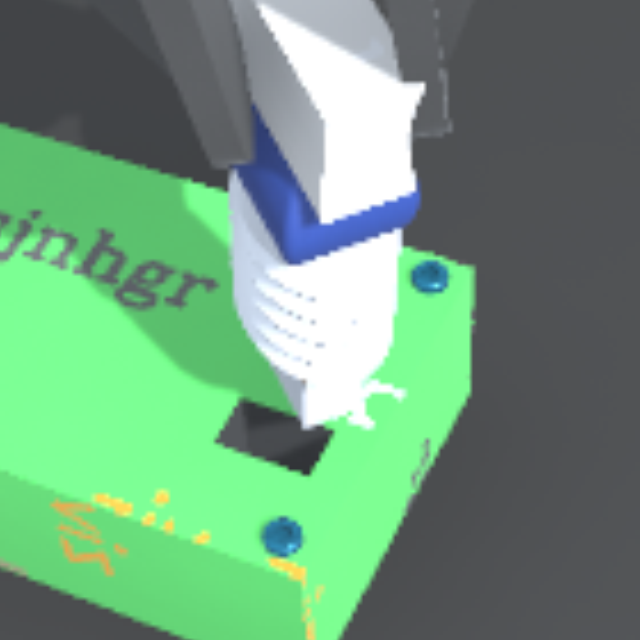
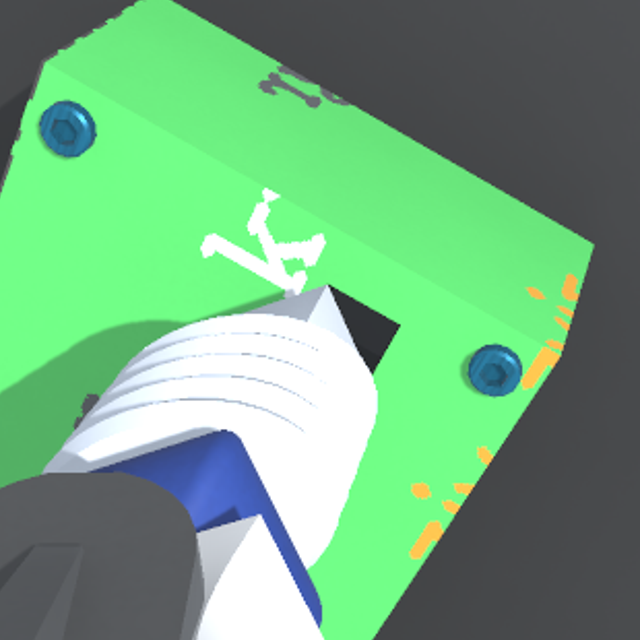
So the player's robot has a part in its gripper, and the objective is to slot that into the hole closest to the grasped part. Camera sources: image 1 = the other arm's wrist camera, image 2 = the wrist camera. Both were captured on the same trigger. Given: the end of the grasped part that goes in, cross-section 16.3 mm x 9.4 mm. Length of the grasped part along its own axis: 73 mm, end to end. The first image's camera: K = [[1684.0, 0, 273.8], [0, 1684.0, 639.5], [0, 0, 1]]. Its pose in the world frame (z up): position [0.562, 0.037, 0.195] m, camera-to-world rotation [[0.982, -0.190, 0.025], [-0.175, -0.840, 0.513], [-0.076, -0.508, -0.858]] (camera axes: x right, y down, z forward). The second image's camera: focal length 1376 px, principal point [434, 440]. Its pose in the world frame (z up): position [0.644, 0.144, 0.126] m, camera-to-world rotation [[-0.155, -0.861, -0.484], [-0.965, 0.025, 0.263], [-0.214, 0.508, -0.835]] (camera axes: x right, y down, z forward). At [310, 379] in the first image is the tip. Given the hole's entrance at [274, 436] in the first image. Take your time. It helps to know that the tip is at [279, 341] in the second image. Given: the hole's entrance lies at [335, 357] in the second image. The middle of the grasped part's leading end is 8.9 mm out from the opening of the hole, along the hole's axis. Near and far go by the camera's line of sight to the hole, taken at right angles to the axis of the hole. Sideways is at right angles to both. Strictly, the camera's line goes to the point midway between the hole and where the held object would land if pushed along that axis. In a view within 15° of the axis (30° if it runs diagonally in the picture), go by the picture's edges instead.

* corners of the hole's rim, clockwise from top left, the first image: [240, 397], [336, 429], [309, 476], [212, 443]
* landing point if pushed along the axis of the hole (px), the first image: [313, 415]
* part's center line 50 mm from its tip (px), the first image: [315, 150]
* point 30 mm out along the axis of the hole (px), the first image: [258, 305]

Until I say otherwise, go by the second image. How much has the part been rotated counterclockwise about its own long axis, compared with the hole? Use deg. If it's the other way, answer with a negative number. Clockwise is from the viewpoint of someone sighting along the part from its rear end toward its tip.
-40

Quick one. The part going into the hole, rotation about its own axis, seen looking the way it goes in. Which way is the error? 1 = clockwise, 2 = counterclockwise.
1

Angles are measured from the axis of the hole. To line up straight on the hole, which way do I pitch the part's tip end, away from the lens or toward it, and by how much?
Toward the lens, 6°
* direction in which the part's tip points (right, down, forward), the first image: [0.01, 0.43, 0.90]
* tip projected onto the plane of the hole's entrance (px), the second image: [303, 307]

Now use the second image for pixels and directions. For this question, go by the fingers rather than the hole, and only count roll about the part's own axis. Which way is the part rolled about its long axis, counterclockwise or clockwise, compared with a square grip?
counterclockwise

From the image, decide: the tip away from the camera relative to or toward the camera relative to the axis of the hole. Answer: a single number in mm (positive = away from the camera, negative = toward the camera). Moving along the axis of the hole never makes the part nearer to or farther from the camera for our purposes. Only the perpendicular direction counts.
-3.5

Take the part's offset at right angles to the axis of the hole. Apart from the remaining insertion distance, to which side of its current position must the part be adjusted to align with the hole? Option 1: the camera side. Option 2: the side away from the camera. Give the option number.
2
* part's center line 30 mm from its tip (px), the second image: [206, 469]

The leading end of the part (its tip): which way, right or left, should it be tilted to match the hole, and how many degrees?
Right, 2°
